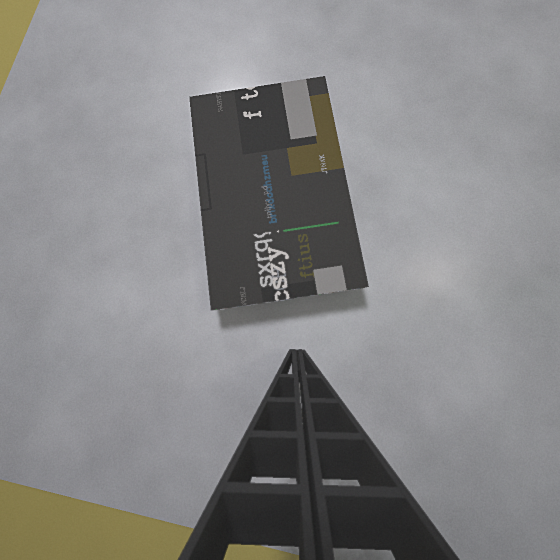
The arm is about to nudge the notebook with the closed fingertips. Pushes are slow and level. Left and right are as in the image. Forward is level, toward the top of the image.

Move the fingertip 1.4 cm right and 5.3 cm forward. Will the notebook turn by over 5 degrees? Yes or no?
Yes
